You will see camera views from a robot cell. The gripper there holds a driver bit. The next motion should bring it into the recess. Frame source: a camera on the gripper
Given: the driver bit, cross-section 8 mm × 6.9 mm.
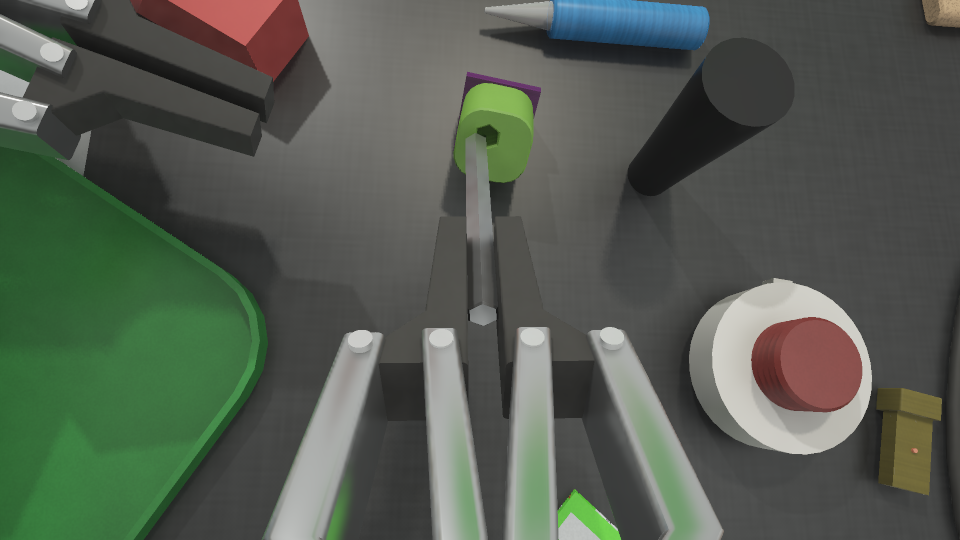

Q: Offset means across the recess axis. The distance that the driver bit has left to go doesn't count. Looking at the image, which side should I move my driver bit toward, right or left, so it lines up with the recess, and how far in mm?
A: Right, 3.4 mm
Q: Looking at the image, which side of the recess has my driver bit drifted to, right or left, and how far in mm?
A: Left, 3.4 mm
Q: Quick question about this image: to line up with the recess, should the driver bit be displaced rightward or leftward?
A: It should be displaced rightward.
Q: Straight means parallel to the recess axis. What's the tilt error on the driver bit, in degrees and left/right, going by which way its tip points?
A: 5° left
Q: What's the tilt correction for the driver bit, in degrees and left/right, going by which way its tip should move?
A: 5° right
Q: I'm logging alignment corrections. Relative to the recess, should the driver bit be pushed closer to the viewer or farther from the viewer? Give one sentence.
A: It should be pushed closer to the viewer.
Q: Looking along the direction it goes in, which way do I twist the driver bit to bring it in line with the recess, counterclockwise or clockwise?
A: Twist it 13° clockwise.
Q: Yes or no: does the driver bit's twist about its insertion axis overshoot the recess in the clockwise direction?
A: No
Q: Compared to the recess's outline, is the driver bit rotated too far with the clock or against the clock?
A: against
